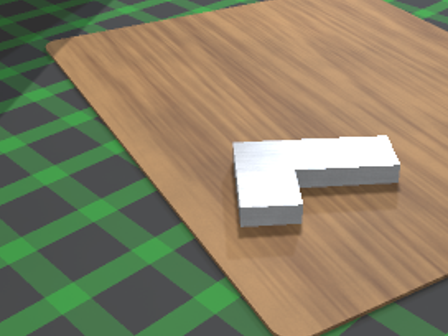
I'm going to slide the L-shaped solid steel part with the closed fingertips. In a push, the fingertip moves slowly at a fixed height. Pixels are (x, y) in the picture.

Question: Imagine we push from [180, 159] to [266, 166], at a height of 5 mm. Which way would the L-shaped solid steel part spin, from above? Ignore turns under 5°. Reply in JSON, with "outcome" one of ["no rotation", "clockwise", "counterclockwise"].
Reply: {"outcome": "no rotation"}

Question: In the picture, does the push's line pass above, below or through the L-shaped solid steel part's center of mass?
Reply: Through it

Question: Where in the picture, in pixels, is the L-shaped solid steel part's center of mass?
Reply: [303, 171]
